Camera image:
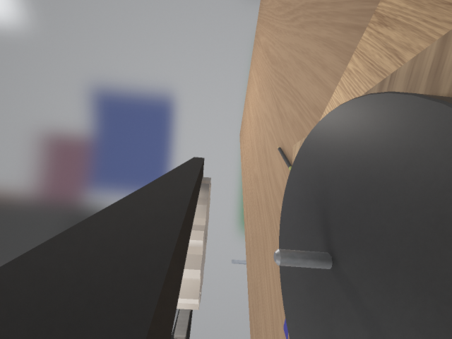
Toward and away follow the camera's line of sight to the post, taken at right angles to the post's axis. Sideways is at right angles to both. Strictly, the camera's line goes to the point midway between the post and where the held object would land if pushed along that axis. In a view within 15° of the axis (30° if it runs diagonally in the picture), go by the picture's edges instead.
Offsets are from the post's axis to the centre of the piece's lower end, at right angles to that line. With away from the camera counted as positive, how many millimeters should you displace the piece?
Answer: -8.0 mm

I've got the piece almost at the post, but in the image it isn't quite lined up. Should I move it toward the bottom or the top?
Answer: bottom

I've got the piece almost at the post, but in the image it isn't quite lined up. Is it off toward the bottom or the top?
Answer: top
